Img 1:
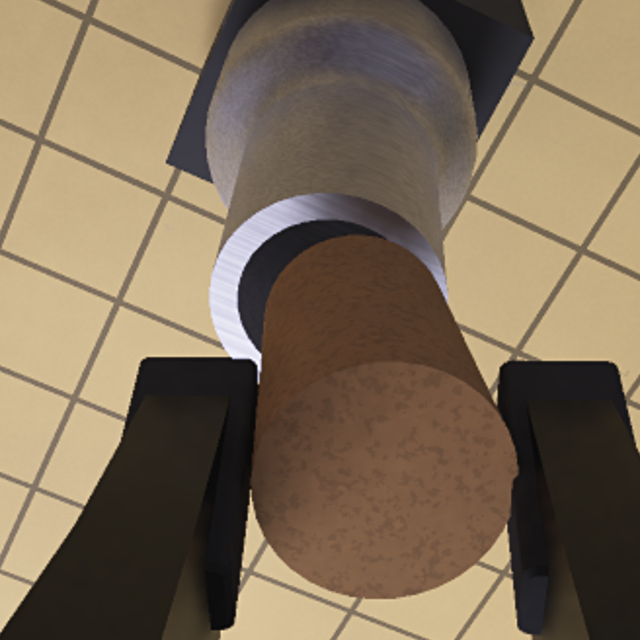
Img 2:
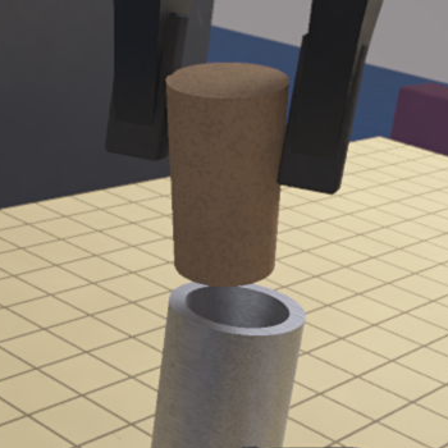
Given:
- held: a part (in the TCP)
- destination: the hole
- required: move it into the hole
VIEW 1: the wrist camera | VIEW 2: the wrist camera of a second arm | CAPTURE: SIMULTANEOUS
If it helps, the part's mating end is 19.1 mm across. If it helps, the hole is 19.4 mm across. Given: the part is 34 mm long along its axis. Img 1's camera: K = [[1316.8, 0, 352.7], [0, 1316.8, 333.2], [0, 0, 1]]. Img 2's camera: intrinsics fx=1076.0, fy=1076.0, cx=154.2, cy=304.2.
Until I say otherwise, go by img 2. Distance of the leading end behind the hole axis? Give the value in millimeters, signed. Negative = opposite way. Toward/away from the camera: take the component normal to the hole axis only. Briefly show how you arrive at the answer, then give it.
Img 2: leading end at (224, 263), hole at (237, 305)
Img 1: leading end at (355, 322), hole at (328, 303)
Let g be the gap along the axis, d the offset away from img 2's camera, and s the offset to the right in img 2
s ≈ -3.4 mm
In img 2 it looks 7.1 mm out along the axis: 0.92 g + 0.38 d = 7.1
In img 1 it looks 1.6 mm out along the axis: 0.47 g + 0.85 d + 0.24 s = 1.6
Solving: g = 8.5 mm, d = -1.8 mm
Answer: -1.8

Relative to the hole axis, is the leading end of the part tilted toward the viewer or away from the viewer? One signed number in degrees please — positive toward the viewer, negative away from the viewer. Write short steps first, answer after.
If it were straight, the part would be seen about 70° from end-on
It's seen about 64° from end-on
Its rear end leans 70 - 64 = 6° toward the viewer, so its leading end points away from the viewer
Answer: -6

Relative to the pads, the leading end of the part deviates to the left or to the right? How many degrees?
Right, 5°

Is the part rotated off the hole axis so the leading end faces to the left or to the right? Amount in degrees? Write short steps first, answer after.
Leading end at (224, 263)
30 mm back along its center line: (227, 101)
If it were straight, that would be at (248, 97)
The difference has a component of 19.8 px to the left
At about 6.0 px/mm, that's 19.8 / 6.0 = 3.3 mm
Its rear end leans asin(3.3 / 30) = 6° that way, so its leading end points to the right
Answer: Right, 6°
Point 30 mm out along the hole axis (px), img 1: (315, 467)
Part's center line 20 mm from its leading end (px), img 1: (371, 407)
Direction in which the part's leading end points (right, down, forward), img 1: [-0.07, -0.37, 0.93]
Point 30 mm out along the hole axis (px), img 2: (261, 146)
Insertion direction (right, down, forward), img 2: [-0.11, 0.91, 0.39]
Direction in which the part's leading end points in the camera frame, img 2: [0.02, 0.88, 0.47]
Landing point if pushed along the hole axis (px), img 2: (218, 306)
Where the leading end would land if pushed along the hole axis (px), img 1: (356, 283)

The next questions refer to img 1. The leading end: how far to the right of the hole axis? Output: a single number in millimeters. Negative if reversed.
2.8

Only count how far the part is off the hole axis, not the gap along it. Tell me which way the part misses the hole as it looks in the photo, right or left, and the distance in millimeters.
Right, 2.8 millimeters

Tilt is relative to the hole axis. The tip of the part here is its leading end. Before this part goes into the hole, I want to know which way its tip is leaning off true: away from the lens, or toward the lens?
Away from the lens

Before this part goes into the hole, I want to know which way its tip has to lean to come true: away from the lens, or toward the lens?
Toward the lens
